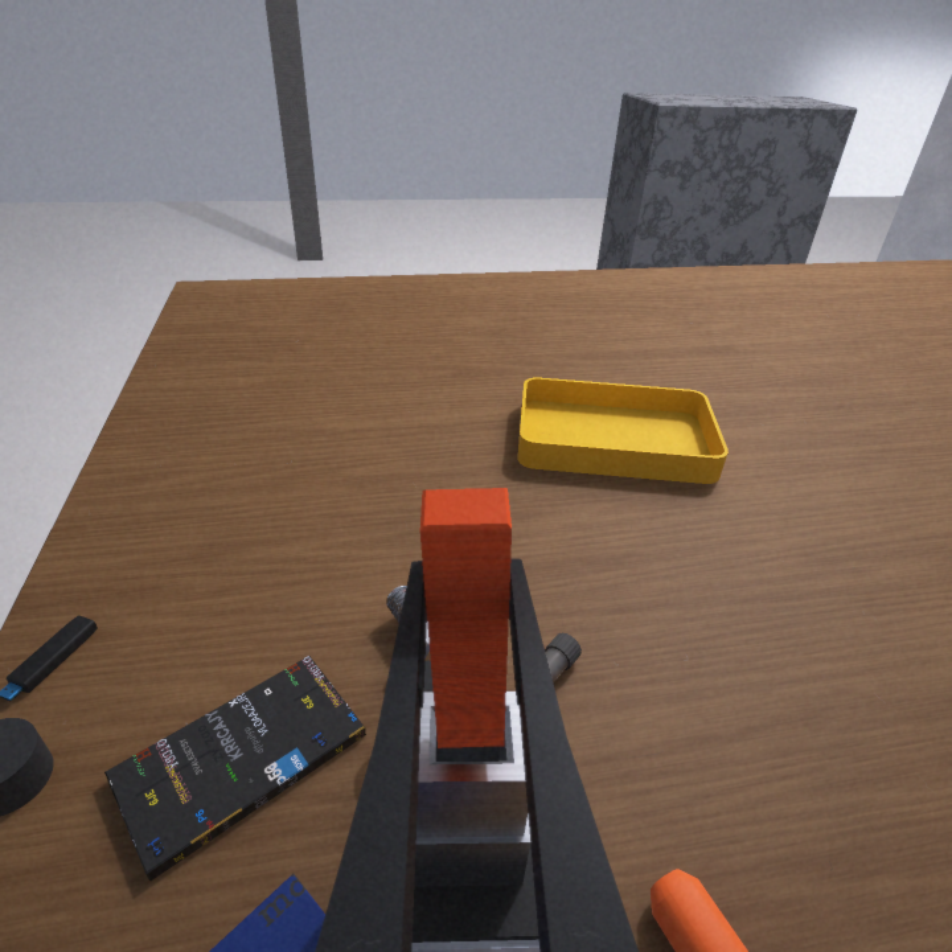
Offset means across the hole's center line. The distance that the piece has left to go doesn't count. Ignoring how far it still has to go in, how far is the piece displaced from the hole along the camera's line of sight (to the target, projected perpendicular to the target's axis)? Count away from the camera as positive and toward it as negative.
-2.1 mm
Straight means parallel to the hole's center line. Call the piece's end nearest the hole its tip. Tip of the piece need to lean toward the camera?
Yes
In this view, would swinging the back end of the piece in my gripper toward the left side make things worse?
Yes
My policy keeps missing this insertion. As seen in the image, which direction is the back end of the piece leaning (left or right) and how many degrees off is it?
Left, 2.5 degrees
